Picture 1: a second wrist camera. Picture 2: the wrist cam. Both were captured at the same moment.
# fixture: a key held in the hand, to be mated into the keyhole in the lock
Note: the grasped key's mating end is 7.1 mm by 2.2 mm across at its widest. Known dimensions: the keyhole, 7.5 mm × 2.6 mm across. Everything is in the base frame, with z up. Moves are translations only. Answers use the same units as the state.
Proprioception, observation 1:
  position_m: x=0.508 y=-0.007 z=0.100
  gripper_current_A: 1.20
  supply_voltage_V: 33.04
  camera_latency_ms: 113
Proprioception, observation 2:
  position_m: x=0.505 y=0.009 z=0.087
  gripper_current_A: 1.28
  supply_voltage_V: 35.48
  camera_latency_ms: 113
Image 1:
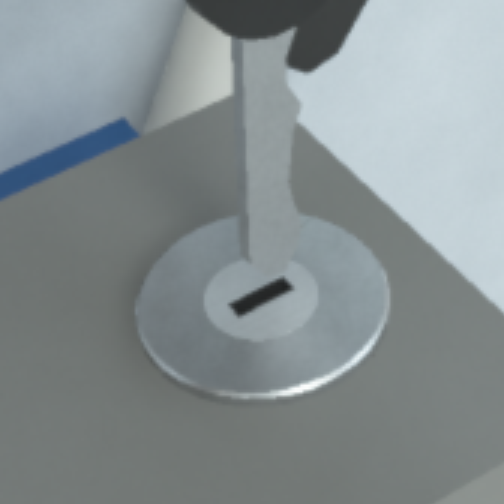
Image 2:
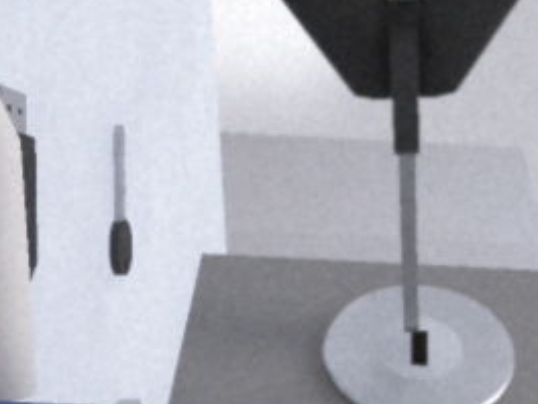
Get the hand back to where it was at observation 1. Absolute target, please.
x=0.508 y=-0.007 z=0.100
